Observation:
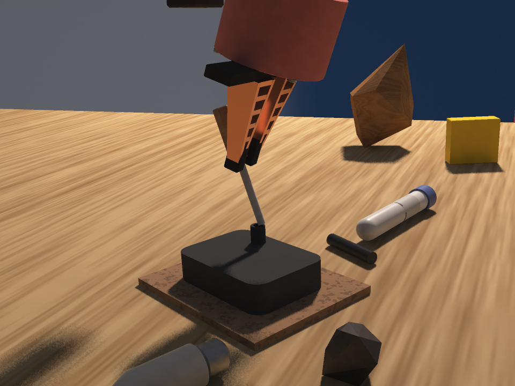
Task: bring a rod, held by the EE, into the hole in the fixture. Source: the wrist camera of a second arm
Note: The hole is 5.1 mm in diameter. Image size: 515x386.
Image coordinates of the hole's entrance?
(257, 225)

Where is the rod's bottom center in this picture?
(261, 224)

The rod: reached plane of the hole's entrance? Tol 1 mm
yes

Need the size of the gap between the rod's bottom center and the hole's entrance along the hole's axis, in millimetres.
0.9 mm

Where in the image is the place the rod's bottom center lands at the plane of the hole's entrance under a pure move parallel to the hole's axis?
(261, 225)

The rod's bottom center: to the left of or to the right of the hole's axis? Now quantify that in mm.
right, 2.4 mm

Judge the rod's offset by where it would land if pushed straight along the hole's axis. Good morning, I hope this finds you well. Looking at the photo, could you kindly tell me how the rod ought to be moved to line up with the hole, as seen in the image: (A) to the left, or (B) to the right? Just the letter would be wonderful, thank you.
A

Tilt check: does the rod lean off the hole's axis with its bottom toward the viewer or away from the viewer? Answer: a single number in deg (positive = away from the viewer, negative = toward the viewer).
-10

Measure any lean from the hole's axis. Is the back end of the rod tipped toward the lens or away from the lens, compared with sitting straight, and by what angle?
Away from the lens, 10°

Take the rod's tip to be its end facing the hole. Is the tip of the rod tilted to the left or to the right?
The tip is tilted to the right.

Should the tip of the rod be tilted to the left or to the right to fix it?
The tip should be tilted to the left.
